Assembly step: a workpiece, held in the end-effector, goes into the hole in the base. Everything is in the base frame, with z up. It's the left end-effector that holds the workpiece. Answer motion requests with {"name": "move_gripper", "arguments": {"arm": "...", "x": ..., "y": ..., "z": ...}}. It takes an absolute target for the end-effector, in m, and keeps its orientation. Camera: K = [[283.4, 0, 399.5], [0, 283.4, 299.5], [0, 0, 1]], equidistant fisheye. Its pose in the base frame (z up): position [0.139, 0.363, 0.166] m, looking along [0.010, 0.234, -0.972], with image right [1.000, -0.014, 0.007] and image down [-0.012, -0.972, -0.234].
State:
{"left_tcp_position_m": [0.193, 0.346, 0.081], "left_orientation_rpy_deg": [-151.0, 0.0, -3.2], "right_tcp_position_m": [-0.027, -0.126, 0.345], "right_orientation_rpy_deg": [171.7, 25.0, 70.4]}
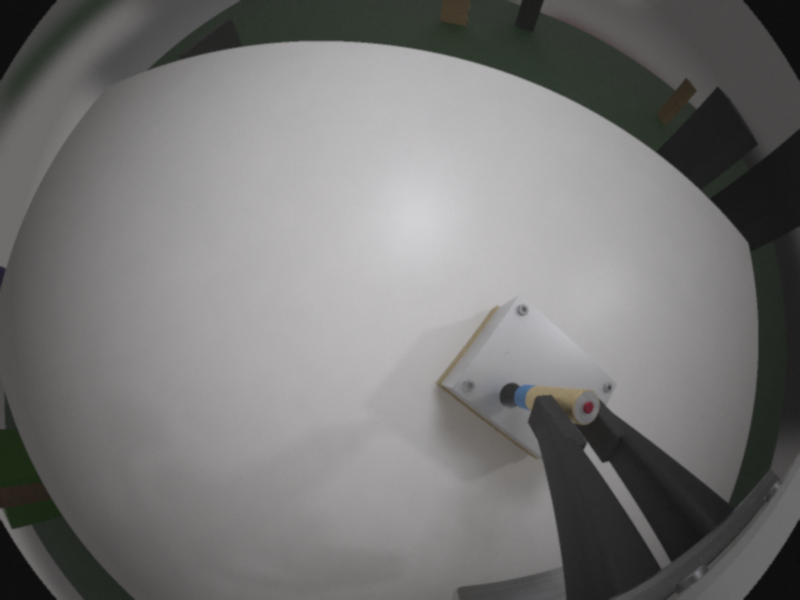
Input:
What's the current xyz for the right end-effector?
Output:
[-0.027, -0.126, 0.345]

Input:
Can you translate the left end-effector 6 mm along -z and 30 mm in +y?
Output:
{"name": "move_gripper", "arguments": {"arm": "left", "x": 0.193, "y": 0.376, "z": 0.075}}

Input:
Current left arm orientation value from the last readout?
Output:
[-151.0, 0.0, -3.2]
